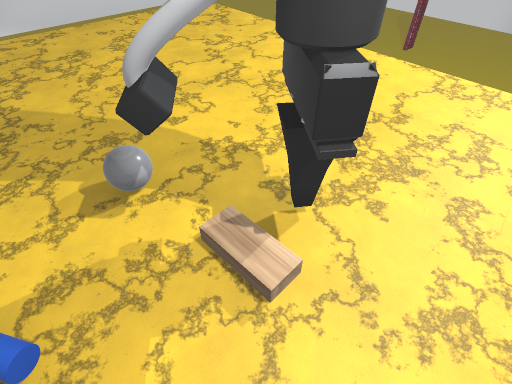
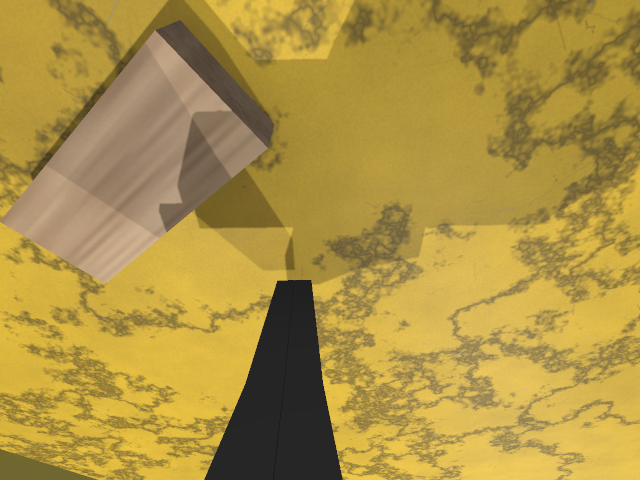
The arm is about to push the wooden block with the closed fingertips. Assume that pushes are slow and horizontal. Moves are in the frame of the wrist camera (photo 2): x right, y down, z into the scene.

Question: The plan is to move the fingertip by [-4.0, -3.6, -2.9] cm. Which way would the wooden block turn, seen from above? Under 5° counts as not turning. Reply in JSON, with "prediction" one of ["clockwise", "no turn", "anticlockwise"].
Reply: {"prediction": "no turn"}

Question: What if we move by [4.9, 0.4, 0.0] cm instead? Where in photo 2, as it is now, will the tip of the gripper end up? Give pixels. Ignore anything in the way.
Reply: [424, 302]
